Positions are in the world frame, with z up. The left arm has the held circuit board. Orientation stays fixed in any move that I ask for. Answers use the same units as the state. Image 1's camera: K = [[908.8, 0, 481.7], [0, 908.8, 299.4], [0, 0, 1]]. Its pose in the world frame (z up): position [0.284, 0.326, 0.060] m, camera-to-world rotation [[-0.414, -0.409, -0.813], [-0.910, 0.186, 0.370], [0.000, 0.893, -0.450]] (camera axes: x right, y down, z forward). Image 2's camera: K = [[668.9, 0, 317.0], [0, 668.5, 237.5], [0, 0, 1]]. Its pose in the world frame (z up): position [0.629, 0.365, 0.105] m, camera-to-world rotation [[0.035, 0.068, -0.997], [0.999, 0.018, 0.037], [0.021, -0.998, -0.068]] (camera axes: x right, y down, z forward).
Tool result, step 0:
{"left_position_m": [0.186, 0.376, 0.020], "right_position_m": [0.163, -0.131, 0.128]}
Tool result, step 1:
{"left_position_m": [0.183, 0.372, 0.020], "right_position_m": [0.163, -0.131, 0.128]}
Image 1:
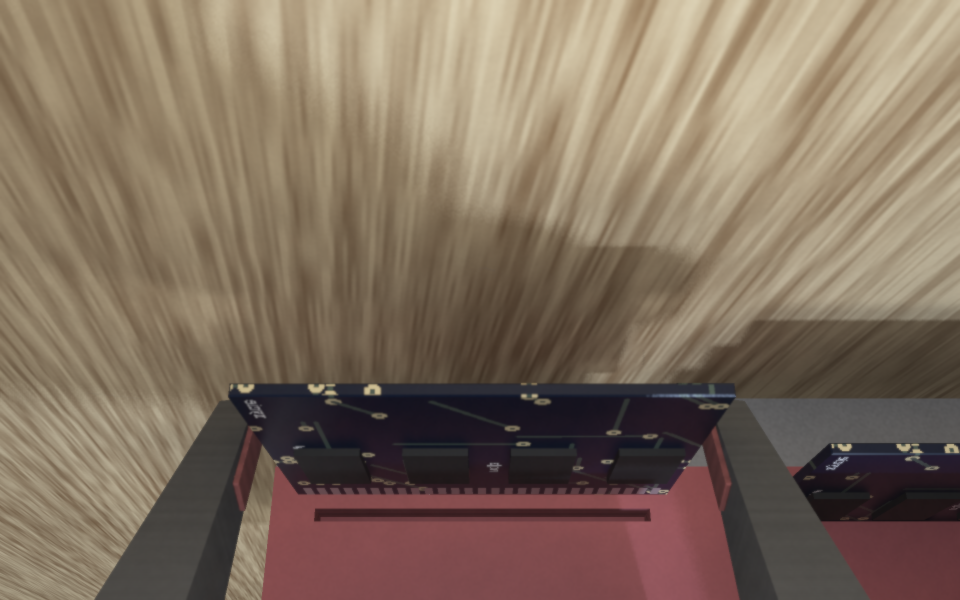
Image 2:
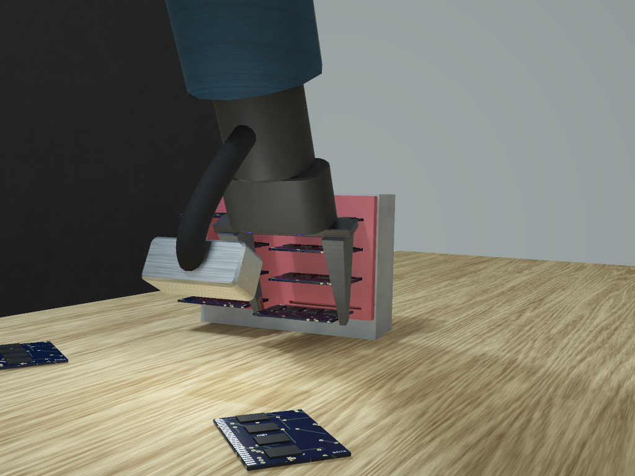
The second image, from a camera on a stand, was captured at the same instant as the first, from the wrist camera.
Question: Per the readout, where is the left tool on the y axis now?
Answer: 0.372

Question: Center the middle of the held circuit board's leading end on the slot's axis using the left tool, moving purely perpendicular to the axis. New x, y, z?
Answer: [0.183, 0.372, 0.020]
